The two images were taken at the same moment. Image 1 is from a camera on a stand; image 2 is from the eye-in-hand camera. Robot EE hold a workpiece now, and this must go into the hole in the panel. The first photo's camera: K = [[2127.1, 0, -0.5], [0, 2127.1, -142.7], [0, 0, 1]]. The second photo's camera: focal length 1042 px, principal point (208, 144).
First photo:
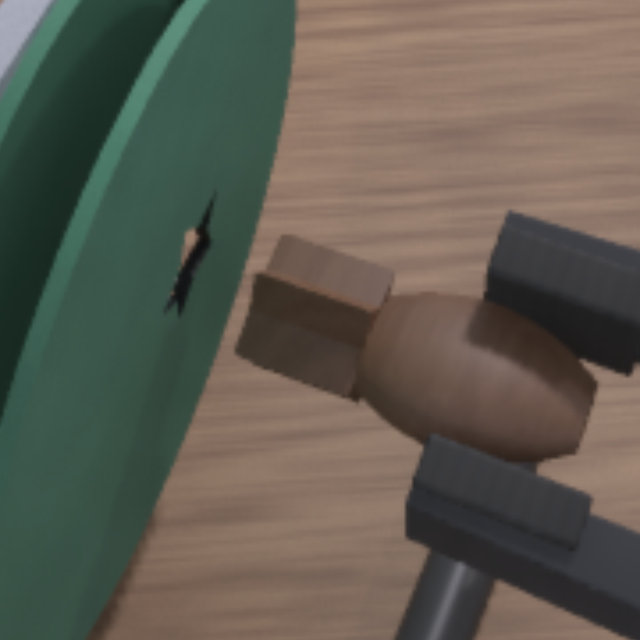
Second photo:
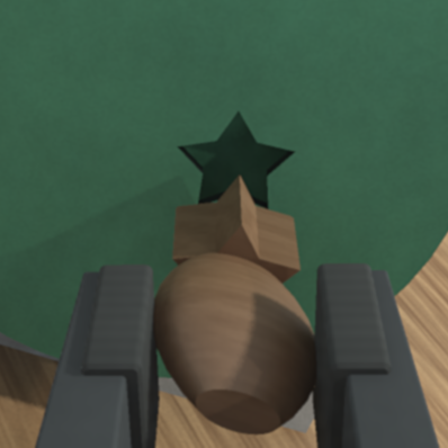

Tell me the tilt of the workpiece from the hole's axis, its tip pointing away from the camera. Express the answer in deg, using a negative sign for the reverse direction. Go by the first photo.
2

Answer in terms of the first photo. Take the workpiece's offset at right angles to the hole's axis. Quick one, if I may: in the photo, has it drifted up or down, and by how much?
Down, 2 mm

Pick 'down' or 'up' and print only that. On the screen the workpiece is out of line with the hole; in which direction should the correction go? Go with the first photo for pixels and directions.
up

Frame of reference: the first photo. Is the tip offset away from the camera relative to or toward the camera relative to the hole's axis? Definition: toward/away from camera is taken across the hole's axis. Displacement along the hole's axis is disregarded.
away

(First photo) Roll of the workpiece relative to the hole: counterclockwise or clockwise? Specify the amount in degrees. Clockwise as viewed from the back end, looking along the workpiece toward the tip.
clockwise, 3°

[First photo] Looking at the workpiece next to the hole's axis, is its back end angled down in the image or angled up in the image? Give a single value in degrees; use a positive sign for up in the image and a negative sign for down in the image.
1
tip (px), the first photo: (259, 301)
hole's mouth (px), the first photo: (191, 260)
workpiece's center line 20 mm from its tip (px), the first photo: (395, 350)
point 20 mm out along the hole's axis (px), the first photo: (326, 311)
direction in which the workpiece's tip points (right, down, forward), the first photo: [-0.90, -0.26, 0.36]
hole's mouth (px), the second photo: (235, 165)
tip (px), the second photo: (232, 226)
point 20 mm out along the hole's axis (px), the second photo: (236, 228)
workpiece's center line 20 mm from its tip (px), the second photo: (234, 294)
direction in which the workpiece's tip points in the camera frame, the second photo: [0.01, -0.44, 0.90]
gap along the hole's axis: 10 mm
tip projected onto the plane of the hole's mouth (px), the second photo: (232, 196)
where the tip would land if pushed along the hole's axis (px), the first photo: (194, 277)
